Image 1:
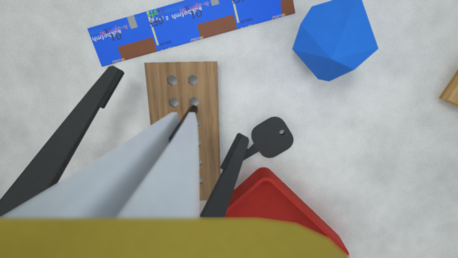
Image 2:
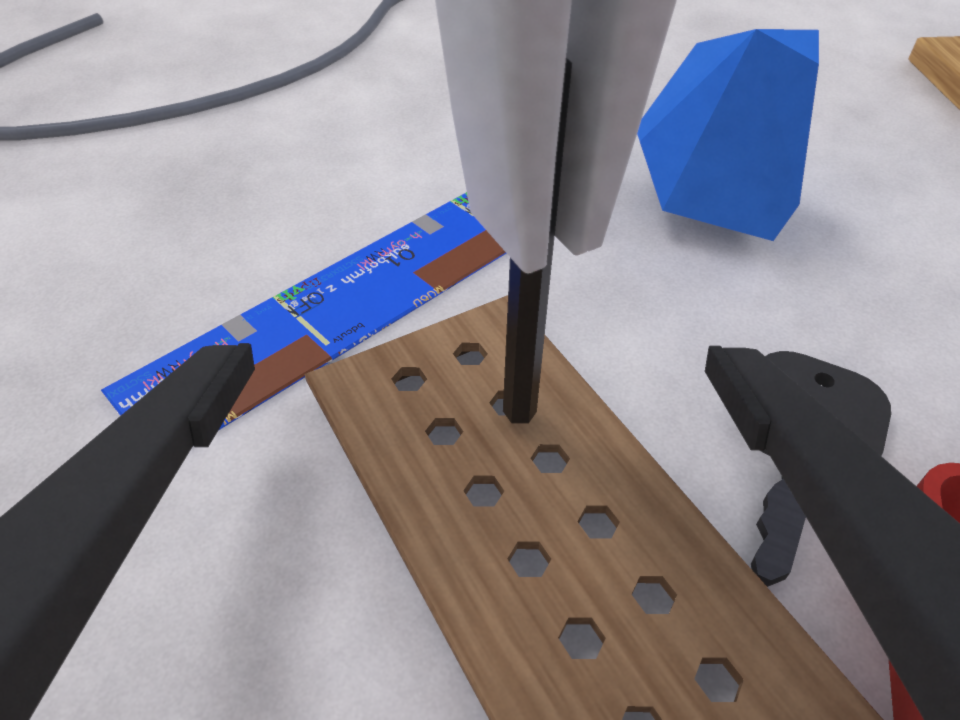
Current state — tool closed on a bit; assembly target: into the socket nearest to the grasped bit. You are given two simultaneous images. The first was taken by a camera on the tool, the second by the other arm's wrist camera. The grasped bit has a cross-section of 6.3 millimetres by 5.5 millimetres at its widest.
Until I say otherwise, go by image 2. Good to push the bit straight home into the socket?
No. Shift the bit 2.4 mm to the left and 3.9 mm further from the camera. Then guide it straight in.
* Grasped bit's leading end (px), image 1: [193, 109]
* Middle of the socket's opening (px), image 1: [194, 101]
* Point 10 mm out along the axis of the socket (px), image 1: [192, 104]
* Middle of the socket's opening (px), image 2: [507, 402]
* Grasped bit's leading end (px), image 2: [519, 412]
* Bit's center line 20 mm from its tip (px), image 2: [525, 338]
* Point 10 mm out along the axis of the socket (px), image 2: [509, 368]
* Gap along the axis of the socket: 2.0 mm
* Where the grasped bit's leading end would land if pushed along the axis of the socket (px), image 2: [519, 419]
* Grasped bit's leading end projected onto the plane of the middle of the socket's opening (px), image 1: [194, 108]
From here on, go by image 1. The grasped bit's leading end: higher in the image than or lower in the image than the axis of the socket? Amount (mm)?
4.5 mm lower
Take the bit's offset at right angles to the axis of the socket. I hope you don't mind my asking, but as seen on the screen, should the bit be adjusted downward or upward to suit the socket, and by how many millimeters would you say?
Upward, 4.5 mm
